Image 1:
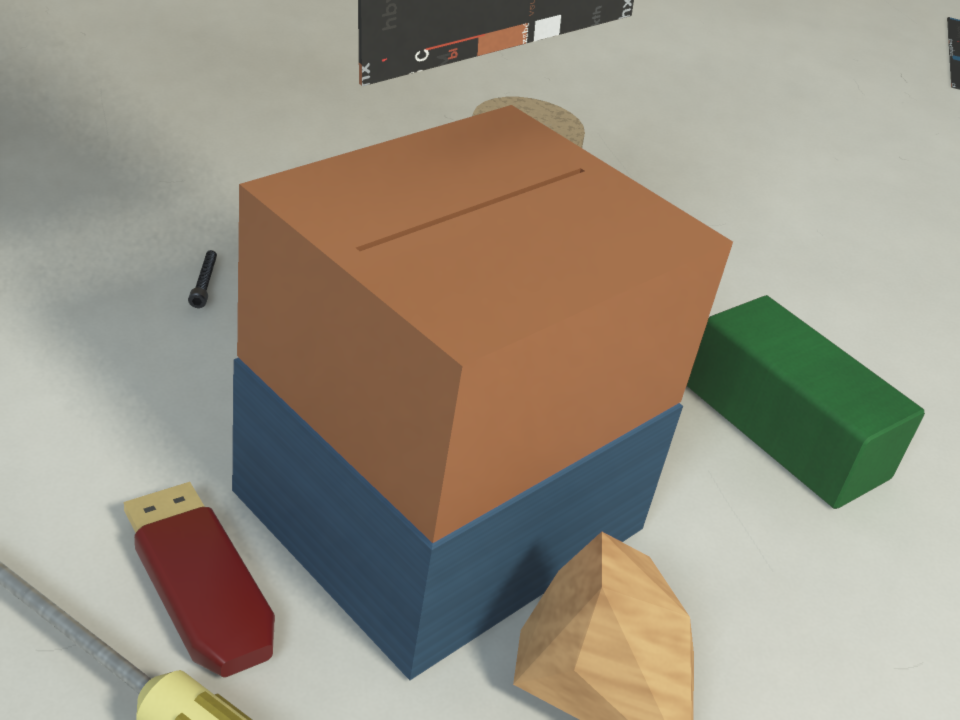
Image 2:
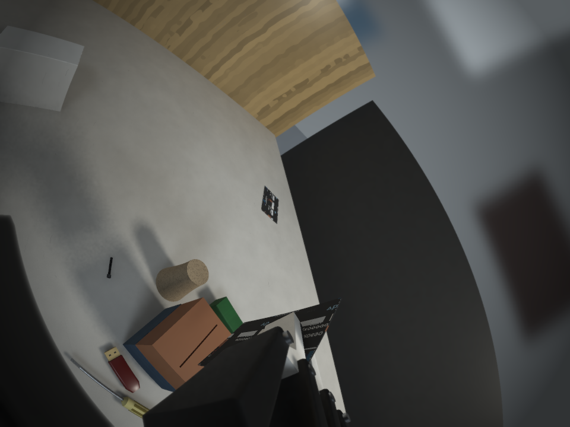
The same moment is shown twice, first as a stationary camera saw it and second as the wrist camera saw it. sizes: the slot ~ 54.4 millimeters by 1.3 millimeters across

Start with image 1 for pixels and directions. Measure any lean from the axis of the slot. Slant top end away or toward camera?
away

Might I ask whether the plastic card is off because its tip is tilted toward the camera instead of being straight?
No

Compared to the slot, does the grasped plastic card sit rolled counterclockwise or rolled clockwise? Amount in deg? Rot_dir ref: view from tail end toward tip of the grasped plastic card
clockwise, 6.8°

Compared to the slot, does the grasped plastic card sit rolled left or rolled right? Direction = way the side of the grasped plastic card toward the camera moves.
left

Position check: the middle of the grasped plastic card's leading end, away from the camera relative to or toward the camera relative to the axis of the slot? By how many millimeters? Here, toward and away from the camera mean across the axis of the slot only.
0.0 mm
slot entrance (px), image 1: (479, 206)
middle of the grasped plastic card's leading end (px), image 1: (504, 48)
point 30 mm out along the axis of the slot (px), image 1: (504, 47)
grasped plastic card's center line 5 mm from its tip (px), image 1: (506, 19)
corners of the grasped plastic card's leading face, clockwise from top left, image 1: (366, 82), (622, 16), (625, 18), (369, 85)
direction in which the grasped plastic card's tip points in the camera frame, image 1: [-0.05, 0.77, 0.64]
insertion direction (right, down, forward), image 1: [-0.14, 0.77, 0.62]
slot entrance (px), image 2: (199, 344)
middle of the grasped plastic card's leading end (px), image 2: (222, 342)
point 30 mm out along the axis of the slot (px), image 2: (223, 342)
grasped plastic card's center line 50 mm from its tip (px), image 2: (273, 337)
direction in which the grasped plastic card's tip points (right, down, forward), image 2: [-0.75, 0.44, 0.49]
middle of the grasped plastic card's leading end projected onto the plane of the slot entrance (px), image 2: (199, 344)
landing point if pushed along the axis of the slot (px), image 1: (478, 206)

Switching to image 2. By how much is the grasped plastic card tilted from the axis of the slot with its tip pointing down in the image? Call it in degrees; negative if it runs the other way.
-1.0
